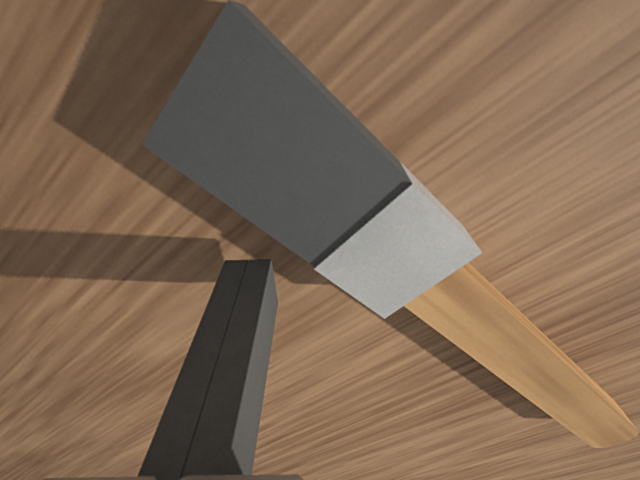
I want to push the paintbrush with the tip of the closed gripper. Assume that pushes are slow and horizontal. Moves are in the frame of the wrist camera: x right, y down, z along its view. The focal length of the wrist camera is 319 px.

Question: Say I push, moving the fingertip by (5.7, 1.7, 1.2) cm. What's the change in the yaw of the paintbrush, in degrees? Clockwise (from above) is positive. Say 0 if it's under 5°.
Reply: 0
